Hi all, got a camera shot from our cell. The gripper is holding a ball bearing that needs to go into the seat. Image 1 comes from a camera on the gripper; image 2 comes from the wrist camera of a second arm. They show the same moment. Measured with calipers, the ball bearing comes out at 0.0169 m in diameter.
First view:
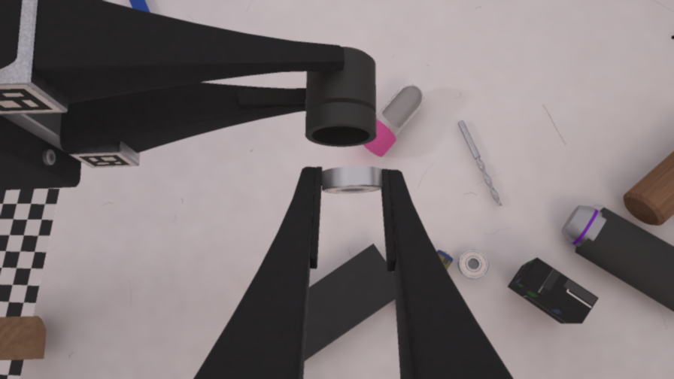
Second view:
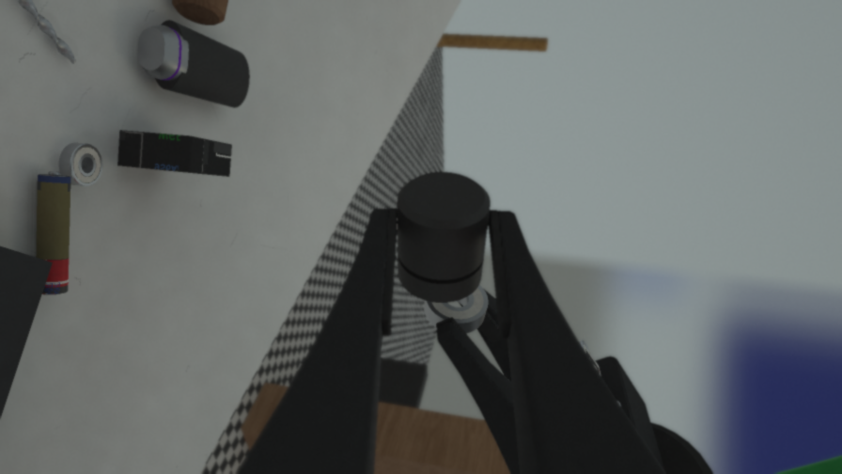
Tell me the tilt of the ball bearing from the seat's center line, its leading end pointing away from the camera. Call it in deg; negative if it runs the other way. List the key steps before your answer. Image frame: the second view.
Leading end at [456, 297]
10 mm back along its center line: [451, 321]
If it were straight, that would be at [454, 322]
The difference has a component of 1.2 px farther from the camera
At about 2.72 px/mm, that's 1.2 / 2.72 = 0.4 mm
Its tail end leans asin(0.4 / 10) = 2° that way, so its leading end points closer to the camera
Answer: -2
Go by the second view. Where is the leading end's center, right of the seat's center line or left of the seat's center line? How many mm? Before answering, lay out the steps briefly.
Leading end at [456, 297], seat at [439, 271]
Gap along the axis ≈ 12.0 mm
Pushed straight in, it lands at [459, 265]
Its miss has a component of 19.5 px right
Scale that way ≈ 3.97 px/mm
Offset = 19.5 / 3.97 = 4.9 mm
Answer: 4.9 mm right
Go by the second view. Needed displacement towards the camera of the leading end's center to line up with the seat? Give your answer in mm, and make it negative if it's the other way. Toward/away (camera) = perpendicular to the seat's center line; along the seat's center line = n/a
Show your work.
The second view: leading end at [456, 297], seat at [439, 271]
The first view: leading end at [351, 171], seat at [340, 136]
Let g be the gap along the axis, d the offset away from the second view's camera, and s the offset to the right in the second view
s ≈ 4.9 mm
In the second view it looks 6.6 mm out along the axis: 0.72 g - 0.69 d + 0.02 s = 6.6
In the first view it looks 3.0 mm across the axis (right is positive): 1.0 d - 0.01 s = 3.0
Solving: g = 12.0 mm, d = 3.0 mm
Answer: 3.0
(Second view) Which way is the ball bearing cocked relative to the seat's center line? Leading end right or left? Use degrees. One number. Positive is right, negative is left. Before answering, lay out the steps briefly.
Leading end at [456, 297]
10 mm back along its center line: [451, 321]
If it were straight, that would be at [454, 322]
The difference has a component of 3.2 px left
At about 3.59 px/mm, that's 3.2 / 3.59 = 0.9 mm
Its tail end leans asin(0.9 / 10) = 5° that way, so its leading end points right
Answer: 5
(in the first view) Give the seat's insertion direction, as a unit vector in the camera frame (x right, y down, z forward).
[0.01, -0.98, 0.21]
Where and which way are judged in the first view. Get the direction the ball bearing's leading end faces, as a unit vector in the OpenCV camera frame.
[-0.04, -0.99, 0.13]
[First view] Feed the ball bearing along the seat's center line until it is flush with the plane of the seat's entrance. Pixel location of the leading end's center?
[351, 130]
